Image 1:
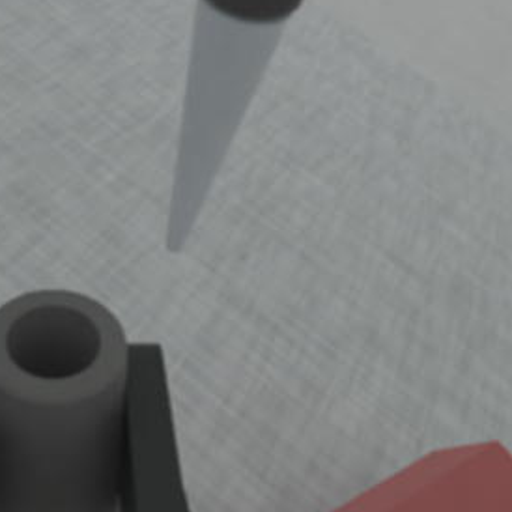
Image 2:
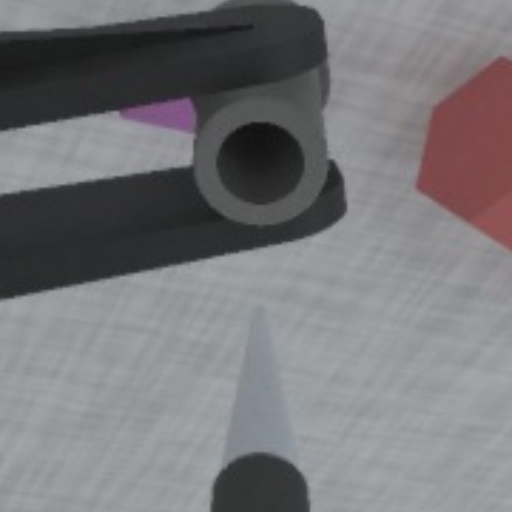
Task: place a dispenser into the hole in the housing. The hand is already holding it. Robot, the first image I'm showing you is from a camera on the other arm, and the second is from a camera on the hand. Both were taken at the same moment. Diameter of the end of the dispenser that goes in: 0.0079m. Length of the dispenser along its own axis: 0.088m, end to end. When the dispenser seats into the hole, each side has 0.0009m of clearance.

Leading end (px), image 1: (173, 247)
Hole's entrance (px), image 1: (53, 341)
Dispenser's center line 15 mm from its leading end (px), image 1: (209, 123)
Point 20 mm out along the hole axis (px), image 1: (54, 189)
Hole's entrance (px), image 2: (260, 163)
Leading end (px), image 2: (260, 312)
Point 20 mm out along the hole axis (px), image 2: (261, 232)
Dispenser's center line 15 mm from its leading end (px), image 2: (260, 398)
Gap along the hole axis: 14 mm
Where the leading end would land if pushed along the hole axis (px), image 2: (259, 258)
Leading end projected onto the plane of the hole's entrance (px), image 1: (164, 353)
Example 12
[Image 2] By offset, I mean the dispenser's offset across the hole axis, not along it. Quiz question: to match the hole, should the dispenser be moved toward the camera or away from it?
Toward it
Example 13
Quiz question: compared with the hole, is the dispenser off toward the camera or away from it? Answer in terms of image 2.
Away from it
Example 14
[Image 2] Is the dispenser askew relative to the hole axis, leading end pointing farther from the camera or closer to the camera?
Closer
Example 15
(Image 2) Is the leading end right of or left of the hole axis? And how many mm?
0 mm
